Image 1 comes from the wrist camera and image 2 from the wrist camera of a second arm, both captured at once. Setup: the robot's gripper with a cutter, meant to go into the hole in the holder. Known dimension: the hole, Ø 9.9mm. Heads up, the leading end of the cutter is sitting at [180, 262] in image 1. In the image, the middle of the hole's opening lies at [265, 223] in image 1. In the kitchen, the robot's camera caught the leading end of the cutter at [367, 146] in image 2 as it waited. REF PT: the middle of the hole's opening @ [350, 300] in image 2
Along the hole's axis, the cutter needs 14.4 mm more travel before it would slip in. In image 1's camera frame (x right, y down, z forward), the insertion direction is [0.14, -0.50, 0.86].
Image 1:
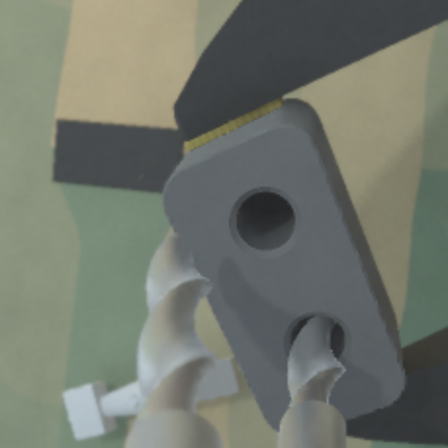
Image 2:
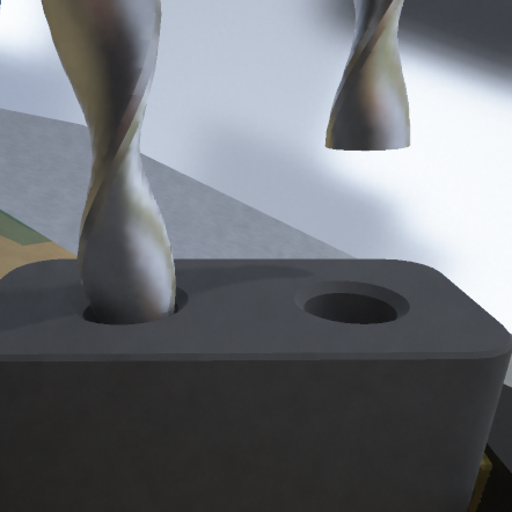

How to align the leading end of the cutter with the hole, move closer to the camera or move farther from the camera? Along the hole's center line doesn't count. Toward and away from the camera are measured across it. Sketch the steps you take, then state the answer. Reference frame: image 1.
Image 1: leading end at [180, 262], hole at [265, 223]
Image 2: leading end at [367, 146], hole at [350, 300]
Let g be the gap along the axis, d the offset away from image 1's camera, and s the offset to the right in image 1
s ≈ -10.5 mm
In image 1 it looks 8.8 mm out along the axis: 0.29 g + 0.95 d + 0.12 s = 8.8
In image 2 it looks 17.9 mm out along the axis: 0.93 g + 0.18 d - 0.32 s = 17.9
Solving: g = 14.4 mm, d = 6.2 mm
Answer: Closer
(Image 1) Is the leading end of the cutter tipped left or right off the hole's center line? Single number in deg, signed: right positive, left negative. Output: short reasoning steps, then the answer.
Leading end at [180, 262]
50 mm back along its center line: [175, 425]
If it were straight, that would be at [102, 420]
The difference has a component of 70.5 px right
At about 9.66 px/mm, that's 70.5 / 9.66 = 7.3 mm
Its back end leans asin(7.3 / 50) = 8° that way, so its leading end points left
Answer: -8
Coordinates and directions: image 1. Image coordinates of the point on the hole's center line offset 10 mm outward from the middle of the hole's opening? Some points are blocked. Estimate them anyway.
[260, 242]
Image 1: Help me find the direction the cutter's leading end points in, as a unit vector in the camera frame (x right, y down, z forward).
[-0.01, -0.51, 0.86]
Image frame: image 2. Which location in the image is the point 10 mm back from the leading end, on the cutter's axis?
[374, 46]
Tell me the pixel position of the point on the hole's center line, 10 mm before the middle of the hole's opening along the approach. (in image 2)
[361, 205]
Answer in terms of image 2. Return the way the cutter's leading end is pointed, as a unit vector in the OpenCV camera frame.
[0.06, 0.83, 0.56]
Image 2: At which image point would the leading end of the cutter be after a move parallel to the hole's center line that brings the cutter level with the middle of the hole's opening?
[353, 265]
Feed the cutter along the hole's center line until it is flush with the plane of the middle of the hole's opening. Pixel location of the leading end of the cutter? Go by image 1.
[193, 234]
